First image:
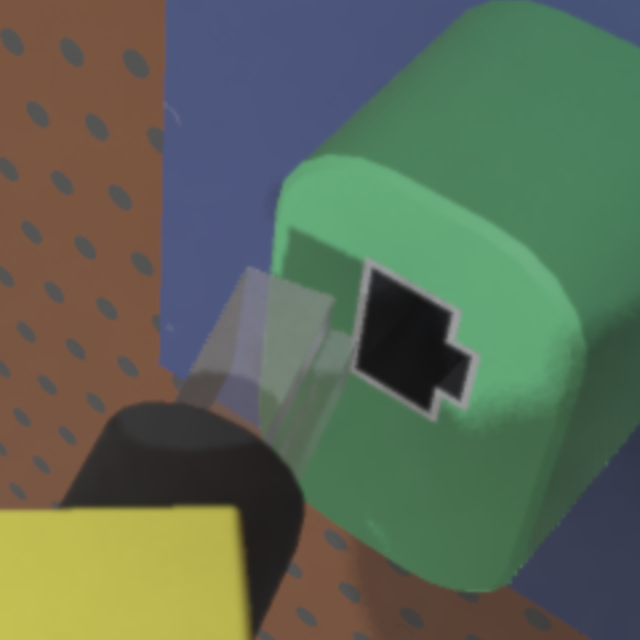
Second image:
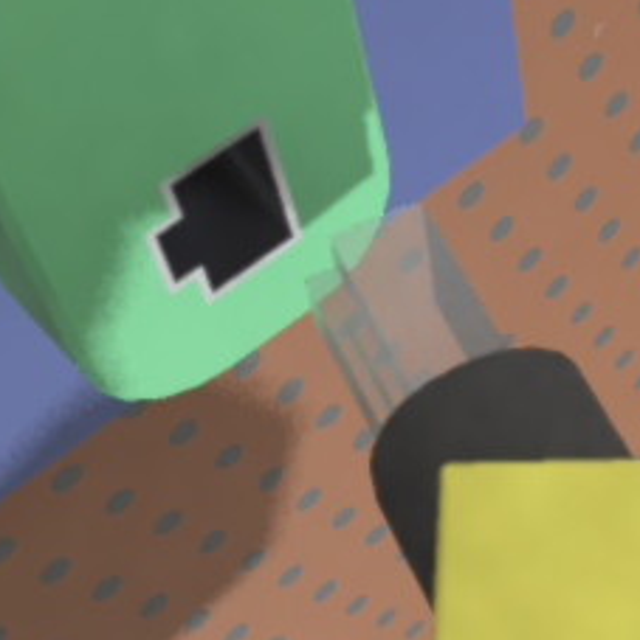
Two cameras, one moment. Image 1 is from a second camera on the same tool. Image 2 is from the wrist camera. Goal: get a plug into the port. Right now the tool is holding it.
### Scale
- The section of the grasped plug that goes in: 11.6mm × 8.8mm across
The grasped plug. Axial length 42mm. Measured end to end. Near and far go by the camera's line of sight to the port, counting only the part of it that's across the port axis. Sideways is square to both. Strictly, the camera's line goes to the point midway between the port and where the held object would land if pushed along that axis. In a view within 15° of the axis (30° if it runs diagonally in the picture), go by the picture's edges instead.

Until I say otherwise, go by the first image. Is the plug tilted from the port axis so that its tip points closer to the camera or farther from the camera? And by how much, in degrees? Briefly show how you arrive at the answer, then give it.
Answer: If it were straight, the plug would be seen about 57° from end-on
It's seen about 52° from end-on
Its tail end leans 57 - 52 = 5° closer to the camera, so its tip points farther from the camera
So: farther, 5°

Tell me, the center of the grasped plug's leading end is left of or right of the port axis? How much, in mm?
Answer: left, 6.8 mm

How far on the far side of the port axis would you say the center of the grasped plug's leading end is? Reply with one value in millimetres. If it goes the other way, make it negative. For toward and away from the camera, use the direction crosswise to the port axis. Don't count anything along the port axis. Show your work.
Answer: The first image: tip at [282, 331], port at [402, 341]
The second image: tip at [383, 268], port at [234, 212]
Let g be the gap along the axis, d the offset away from the first image's camera, and s the offset to the right in the first image
s ≈ -6.8 mm
In the first image it looks 5.3 mm out along the axis: 0.81 g + 0.58 d + 0.02 s = 5.3
In the second image it looks 9.7 mm out along the axis: 0.8 g - 0.47 d - 0.38 s = 9.7
Solving: g = 7.9 mm, d = -1.7 mm
So: -1.7

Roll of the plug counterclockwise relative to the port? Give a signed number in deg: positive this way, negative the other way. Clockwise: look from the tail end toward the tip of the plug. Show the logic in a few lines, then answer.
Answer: Across its tip, its midline runs from [227, 311] to [339, 352]
Matched to the port, that would run from [227, 313] to [339, 350]
So it's rolled about 3° clockwise
So: -3

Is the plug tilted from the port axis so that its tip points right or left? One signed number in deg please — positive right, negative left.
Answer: -14

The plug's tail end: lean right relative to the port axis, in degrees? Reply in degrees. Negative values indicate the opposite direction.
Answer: 14

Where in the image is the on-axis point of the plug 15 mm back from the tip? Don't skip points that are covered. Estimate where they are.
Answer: [203, 485]

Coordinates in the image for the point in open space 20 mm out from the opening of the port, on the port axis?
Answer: [241, 510]

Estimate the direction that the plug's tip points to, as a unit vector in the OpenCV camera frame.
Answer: [0.42, -0.73, 0.54]

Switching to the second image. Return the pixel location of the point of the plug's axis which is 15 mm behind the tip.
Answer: [475, 434]

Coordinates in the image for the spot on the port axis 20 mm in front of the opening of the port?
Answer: [423, 392]

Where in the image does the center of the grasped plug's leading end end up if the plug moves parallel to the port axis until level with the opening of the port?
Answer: [312, 203]

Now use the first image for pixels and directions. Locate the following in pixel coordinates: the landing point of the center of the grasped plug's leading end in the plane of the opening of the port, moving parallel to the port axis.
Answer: [345, 269]
